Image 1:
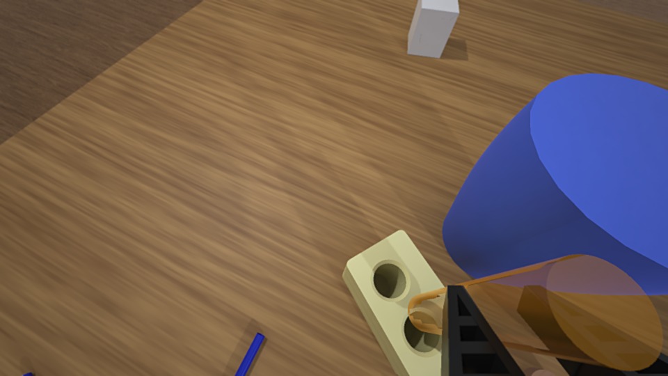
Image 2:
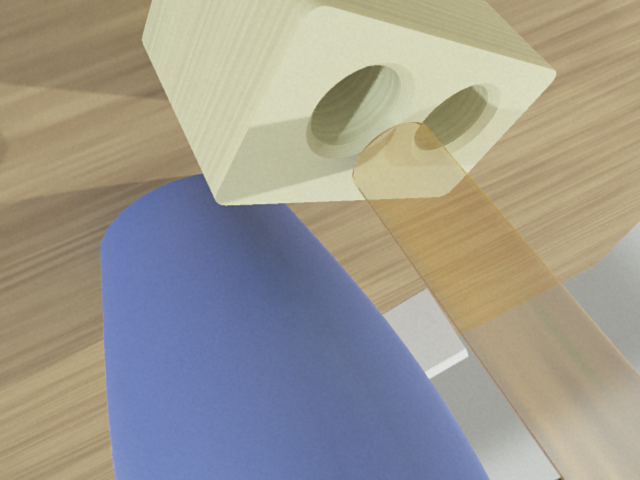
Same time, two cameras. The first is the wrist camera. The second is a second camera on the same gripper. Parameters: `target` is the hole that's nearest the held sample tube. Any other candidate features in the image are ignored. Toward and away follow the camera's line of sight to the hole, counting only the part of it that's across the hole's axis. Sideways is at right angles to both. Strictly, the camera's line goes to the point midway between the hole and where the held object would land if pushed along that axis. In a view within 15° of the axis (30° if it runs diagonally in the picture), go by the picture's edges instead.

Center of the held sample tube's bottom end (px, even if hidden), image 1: (424, 312)
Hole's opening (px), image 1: (423, 331)
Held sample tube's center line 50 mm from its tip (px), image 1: (465, 311)
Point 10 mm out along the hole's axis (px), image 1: (429, 332)
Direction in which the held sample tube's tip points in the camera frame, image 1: [0.00, 0.46, 0.89]
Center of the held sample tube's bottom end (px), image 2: (389, 154)
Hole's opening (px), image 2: (361, 114)
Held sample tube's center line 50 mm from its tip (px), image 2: (548, 360)
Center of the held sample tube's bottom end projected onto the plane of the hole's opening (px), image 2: (376, 135)
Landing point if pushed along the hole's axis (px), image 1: (421, 312)
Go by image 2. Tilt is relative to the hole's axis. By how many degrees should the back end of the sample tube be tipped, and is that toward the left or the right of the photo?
2°, toward the left.
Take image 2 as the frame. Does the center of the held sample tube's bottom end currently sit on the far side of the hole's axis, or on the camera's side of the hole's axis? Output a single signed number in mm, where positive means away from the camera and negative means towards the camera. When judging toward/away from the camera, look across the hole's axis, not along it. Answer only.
9.5
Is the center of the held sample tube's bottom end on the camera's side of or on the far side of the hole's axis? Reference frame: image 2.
Far side
